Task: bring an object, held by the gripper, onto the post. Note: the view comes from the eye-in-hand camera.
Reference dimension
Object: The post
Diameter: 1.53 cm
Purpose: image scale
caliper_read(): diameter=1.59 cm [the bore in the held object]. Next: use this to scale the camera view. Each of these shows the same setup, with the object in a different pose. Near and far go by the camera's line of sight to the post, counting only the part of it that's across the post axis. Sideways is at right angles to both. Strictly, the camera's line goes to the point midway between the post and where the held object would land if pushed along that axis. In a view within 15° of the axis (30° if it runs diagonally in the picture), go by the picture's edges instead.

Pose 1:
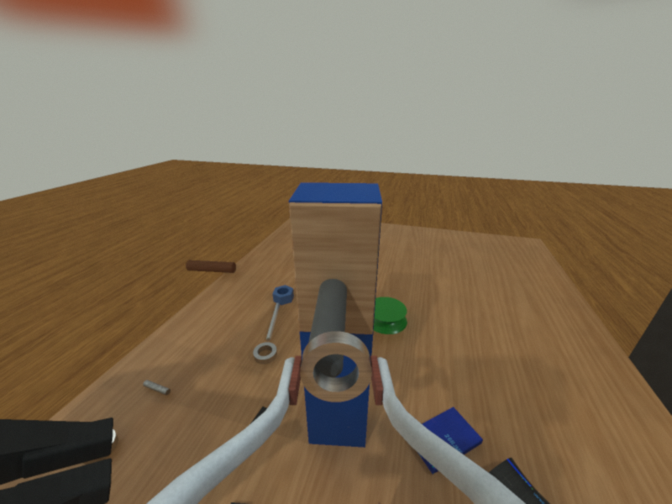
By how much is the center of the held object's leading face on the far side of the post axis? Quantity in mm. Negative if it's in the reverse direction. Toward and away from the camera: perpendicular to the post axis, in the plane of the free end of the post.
-8.8
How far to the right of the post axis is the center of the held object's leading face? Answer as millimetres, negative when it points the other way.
+4.4
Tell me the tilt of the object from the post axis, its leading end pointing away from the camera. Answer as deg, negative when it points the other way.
+10

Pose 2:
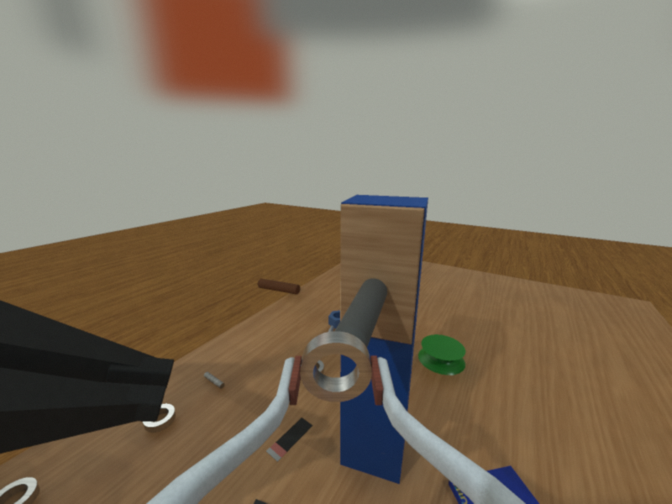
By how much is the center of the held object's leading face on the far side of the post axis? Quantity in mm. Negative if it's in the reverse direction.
-2.7
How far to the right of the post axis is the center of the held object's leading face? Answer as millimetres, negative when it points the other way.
-1.6
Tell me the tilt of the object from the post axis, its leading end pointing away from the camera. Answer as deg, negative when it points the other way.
+7

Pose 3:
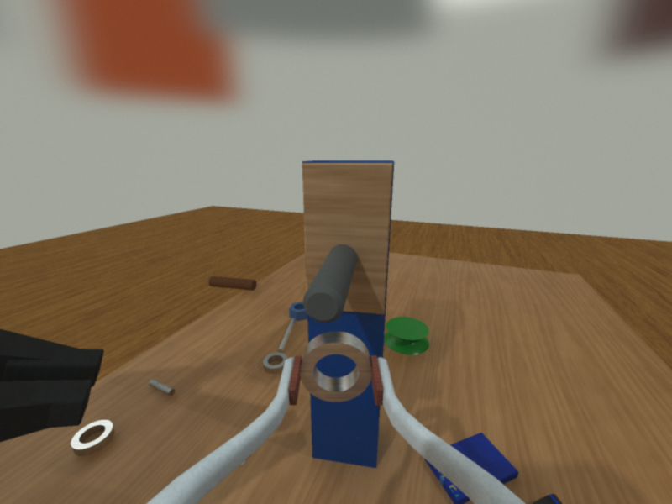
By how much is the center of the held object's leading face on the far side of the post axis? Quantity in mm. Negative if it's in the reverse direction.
+17.5
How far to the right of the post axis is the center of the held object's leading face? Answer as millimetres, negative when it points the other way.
+10.8
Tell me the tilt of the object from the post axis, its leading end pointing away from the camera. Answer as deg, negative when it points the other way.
+3

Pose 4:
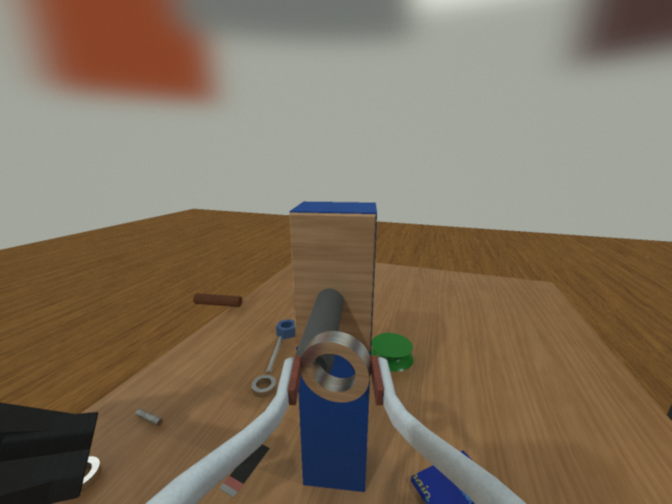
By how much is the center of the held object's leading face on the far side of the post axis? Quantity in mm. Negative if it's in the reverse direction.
-7.0
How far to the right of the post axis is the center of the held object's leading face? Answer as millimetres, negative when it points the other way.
+9.1
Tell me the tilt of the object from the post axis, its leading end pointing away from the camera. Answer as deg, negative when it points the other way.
-2

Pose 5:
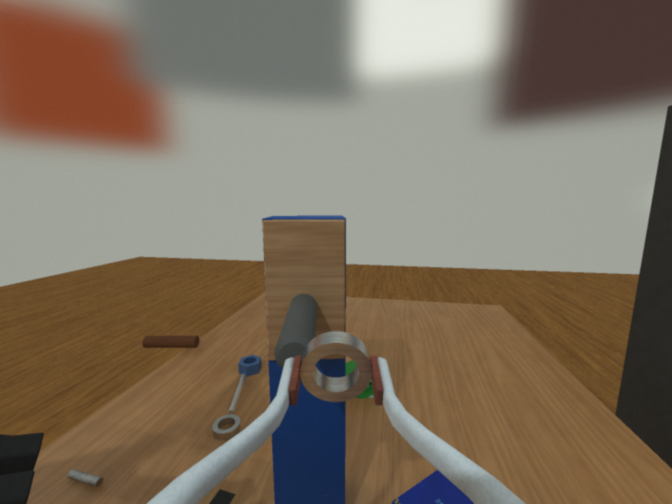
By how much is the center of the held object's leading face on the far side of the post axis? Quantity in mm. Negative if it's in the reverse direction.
-1.4
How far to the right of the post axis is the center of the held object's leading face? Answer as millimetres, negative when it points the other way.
+15.8
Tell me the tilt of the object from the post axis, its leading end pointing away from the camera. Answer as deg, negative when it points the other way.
-9

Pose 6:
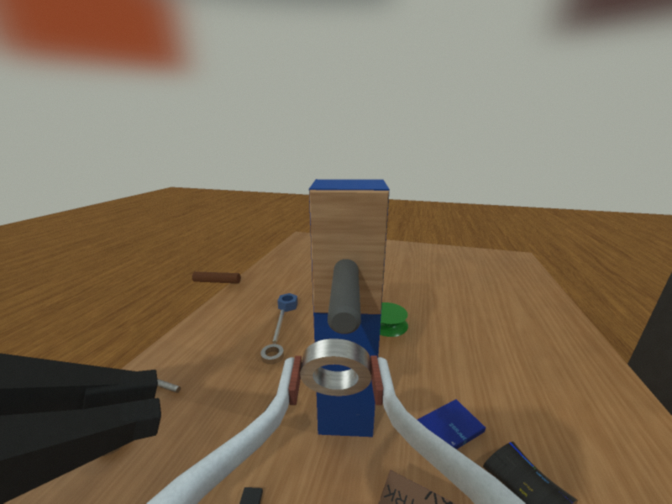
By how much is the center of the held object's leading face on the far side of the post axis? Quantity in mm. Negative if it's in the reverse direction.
-2.0
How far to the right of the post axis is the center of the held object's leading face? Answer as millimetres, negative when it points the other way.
-2.3
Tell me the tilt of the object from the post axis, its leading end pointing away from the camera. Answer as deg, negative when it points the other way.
-14

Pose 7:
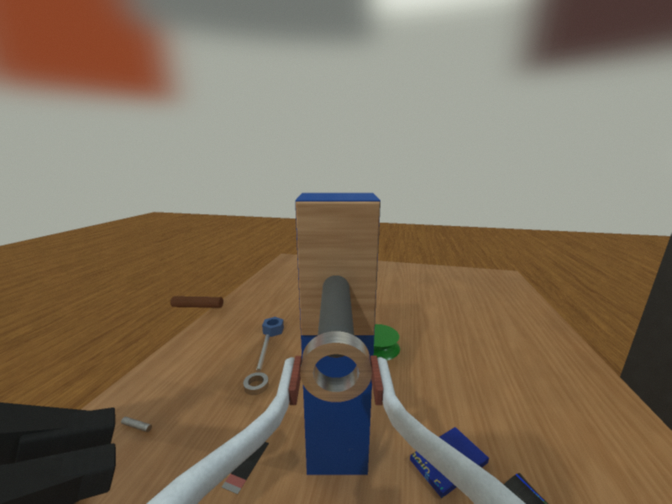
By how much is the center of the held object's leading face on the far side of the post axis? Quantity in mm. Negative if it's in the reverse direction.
0.0
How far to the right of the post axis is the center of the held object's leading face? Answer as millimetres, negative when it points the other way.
0.0
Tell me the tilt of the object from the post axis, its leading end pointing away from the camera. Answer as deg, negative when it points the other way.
0

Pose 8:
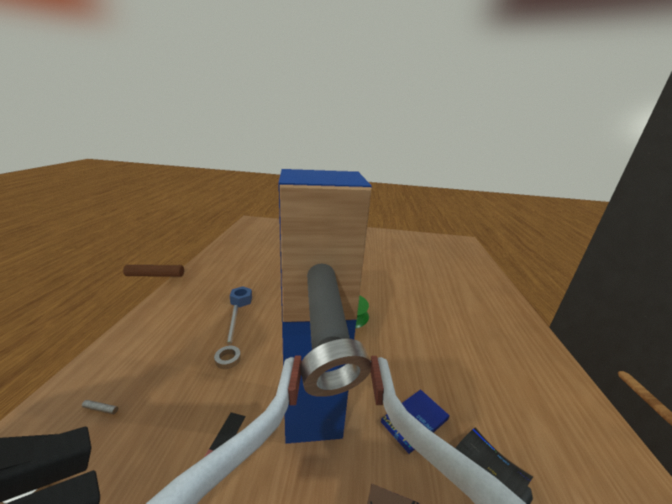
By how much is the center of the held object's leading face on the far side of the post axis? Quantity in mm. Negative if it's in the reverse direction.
-0.1
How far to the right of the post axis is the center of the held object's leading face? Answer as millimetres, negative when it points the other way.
-0.1
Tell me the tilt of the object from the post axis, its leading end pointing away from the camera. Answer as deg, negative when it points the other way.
-14
